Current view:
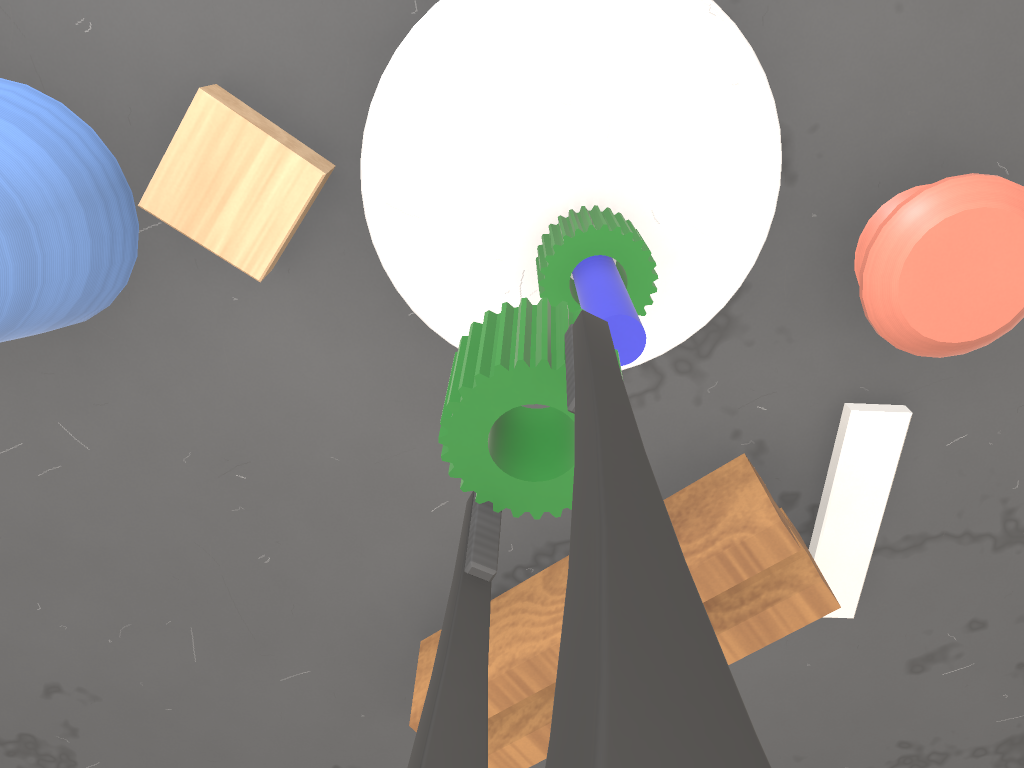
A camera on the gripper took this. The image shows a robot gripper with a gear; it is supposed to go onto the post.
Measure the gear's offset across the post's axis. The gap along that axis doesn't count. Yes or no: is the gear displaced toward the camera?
Yes
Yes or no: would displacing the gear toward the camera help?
No
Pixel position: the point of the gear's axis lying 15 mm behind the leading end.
(535, 421)
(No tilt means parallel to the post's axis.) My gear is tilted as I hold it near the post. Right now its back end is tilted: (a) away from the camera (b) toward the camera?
a
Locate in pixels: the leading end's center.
(536, 374)
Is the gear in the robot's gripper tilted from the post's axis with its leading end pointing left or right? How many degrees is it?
4° right
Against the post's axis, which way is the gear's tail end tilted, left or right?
Left
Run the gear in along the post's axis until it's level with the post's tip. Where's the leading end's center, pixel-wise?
(532, 329)
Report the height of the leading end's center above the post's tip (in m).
0.0219
